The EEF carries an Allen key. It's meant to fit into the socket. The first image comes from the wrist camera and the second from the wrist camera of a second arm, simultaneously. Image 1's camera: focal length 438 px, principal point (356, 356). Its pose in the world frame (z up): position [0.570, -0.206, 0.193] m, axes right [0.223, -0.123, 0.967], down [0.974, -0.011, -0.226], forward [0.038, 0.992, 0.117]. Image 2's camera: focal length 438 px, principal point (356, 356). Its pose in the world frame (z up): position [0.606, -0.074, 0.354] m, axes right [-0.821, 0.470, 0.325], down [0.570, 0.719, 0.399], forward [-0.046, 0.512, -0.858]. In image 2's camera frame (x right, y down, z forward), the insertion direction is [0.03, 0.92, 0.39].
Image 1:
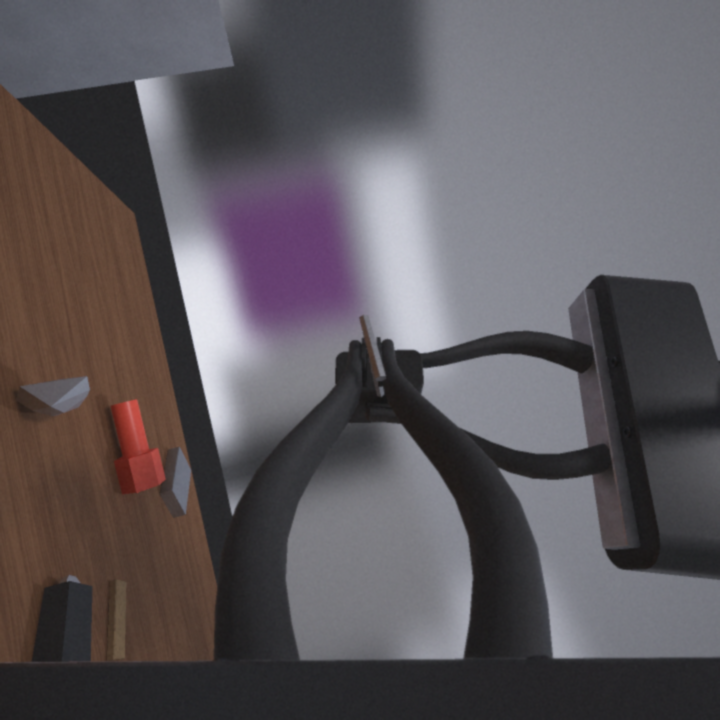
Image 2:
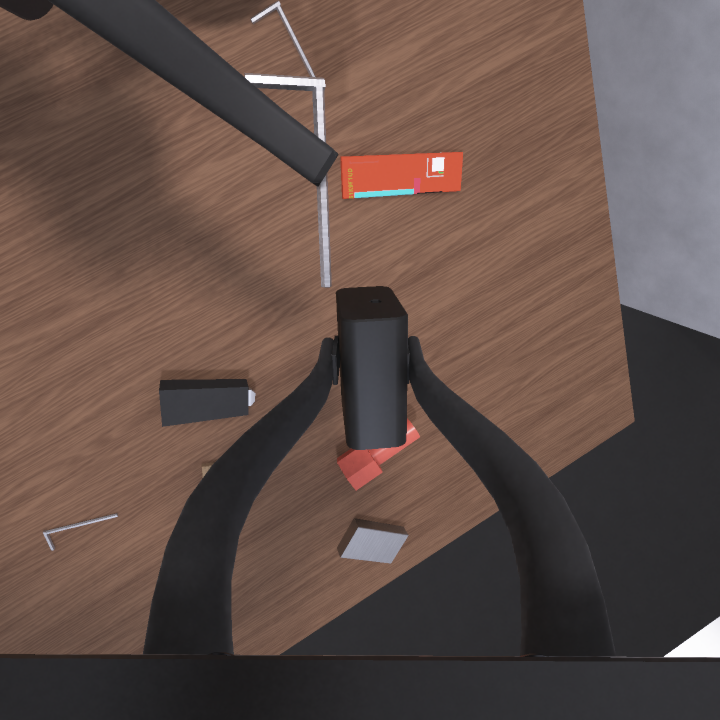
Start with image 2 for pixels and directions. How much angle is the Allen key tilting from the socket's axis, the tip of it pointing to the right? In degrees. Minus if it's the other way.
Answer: -1
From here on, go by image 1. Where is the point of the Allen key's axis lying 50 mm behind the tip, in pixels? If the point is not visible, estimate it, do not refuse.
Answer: (367, 333)
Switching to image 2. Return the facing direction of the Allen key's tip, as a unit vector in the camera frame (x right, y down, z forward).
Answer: [0.02, 0.95, 0.31]
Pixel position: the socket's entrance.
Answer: (375, 301)
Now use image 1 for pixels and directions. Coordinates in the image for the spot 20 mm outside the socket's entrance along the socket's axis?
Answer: (381, 344)
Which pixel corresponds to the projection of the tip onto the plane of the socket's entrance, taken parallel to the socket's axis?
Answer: (380, 397)
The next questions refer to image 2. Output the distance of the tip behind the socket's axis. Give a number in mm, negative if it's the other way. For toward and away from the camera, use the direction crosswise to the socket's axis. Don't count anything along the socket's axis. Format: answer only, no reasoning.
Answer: 0
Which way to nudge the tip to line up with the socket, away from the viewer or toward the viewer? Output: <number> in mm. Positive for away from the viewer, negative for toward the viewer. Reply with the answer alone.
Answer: 0
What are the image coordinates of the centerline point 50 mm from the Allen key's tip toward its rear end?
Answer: (319, 112)
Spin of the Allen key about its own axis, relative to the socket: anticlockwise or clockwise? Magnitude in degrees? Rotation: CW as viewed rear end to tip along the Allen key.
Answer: Unclear from this view: probably between 2° anticlockwise and 33° anticlockwise. I'd look again from closer, or from another side.
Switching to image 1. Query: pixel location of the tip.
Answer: (380, 393)
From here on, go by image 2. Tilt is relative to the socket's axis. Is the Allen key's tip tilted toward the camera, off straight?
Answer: Yes.
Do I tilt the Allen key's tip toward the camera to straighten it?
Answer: No.
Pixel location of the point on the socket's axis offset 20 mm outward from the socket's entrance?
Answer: (374, 238)
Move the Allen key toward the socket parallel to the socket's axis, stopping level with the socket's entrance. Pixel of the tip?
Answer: (327, 303)
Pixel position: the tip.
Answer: (326, 287)
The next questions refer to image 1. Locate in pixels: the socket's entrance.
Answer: (380, 365)
